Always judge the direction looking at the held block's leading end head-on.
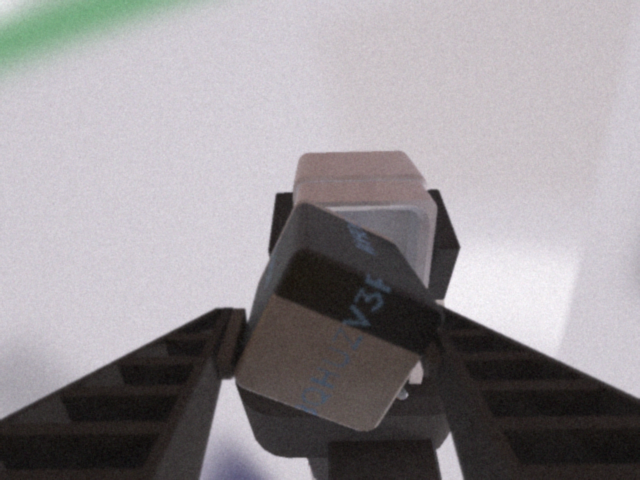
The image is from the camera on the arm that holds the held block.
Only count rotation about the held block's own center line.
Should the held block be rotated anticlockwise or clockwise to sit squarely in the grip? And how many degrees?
Clockwise, 27°
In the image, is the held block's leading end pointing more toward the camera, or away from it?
Away
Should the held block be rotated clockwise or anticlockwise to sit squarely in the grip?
Clockwise
